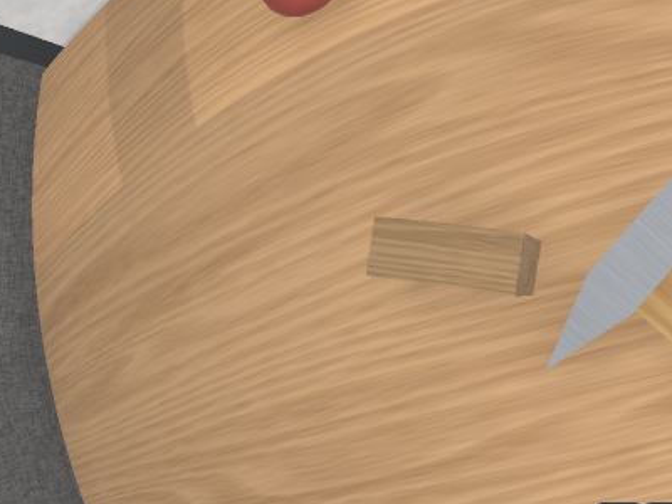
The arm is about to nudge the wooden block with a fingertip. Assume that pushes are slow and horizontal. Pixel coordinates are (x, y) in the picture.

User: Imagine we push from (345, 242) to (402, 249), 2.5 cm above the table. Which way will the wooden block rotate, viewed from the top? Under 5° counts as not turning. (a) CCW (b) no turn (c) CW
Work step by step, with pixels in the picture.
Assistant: In the picture, it goes mostly right.
The center of mass is at (455, 256).
The push's line passes through the center of mass.
Pushing right, through the center of mass, slides it with almost no turn.
Answer: b
